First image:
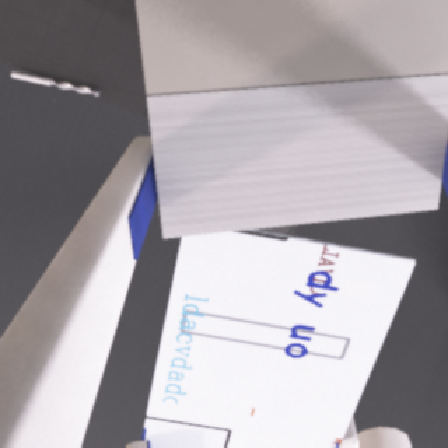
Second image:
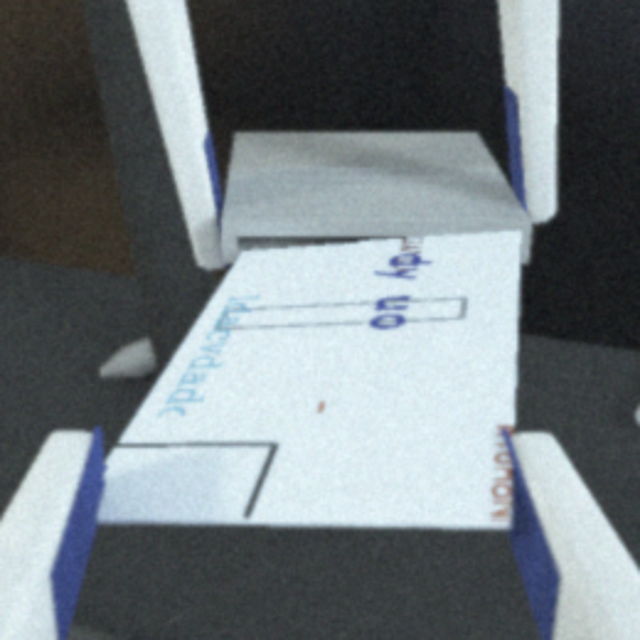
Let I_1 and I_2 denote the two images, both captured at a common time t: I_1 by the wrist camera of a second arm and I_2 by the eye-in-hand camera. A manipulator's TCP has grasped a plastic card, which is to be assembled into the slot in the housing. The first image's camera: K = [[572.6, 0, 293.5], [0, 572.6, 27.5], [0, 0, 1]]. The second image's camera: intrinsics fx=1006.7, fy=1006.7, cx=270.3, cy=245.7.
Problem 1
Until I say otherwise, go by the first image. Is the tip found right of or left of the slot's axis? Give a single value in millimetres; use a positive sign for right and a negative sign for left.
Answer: 0
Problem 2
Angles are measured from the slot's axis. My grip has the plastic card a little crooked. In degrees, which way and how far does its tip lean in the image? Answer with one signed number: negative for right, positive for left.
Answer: -13°
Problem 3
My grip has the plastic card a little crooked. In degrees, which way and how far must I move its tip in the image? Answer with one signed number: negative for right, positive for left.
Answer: 13°
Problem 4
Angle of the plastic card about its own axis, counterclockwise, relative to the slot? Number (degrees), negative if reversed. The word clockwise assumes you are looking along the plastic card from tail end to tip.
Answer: +9
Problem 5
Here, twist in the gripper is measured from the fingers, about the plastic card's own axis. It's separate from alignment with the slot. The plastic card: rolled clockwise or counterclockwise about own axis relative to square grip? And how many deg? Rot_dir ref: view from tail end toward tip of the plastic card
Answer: counterclockwise, 10 deg
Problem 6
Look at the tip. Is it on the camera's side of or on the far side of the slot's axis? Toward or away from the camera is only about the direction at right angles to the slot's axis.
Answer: camera's side
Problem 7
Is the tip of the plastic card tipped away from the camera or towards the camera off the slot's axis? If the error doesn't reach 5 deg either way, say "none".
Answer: none
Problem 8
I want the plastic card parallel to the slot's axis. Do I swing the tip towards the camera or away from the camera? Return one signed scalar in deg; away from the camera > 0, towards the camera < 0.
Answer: -1
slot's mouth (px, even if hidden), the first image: [301, 209]
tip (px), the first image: [302, 239]
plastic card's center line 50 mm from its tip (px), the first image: [258, 383]
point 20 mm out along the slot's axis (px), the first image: [301, 274]
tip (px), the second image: [377, 241]
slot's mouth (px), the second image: [375, 243]
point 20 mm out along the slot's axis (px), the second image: [384, 285]
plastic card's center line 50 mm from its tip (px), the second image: [331, 370]
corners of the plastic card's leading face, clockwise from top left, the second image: [251, 248], [512, 230], [512, 235], [252, 252]
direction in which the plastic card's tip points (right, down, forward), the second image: [0.23, -0.39, 0.89]
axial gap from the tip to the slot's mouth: 6 mm
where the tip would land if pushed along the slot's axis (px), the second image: [374, 230]
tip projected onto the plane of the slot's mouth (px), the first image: [302, 218]
